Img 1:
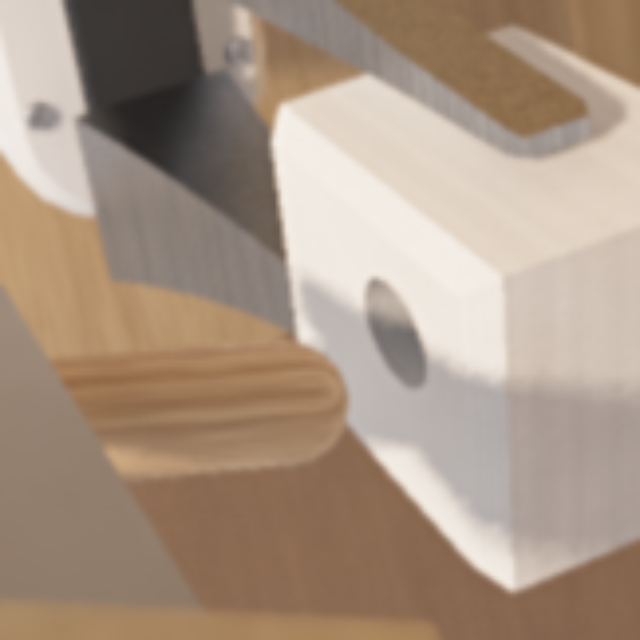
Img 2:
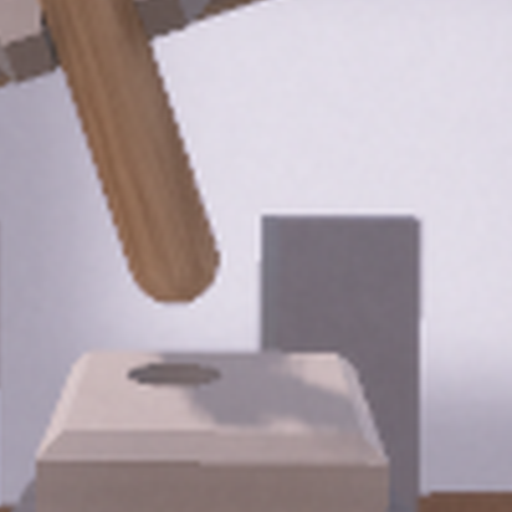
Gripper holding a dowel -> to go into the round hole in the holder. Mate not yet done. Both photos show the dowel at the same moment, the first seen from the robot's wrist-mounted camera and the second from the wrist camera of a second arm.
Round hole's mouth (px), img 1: (394, 333)
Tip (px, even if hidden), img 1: (339, 397)
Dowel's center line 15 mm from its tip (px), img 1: (172, 411)
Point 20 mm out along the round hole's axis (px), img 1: (180, 414)
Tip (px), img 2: (187, 301)
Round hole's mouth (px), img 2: (174, 374)
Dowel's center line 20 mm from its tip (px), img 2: (130, 127)
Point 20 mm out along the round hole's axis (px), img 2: (174, 189)
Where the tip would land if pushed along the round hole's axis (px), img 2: (187, 366)
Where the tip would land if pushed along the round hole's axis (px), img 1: (417, 367)
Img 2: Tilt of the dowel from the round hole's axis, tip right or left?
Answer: Right
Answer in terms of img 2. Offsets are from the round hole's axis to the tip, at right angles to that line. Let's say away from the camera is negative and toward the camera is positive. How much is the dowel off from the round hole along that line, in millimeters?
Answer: -3 mm
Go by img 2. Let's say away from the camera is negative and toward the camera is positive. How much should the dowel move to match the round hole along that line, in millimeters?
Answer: +3 mm
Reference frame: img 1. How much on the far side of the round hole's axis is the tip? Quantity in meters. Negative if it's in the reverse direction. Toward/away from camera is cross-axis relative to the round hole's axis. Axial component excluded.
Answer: -0.002
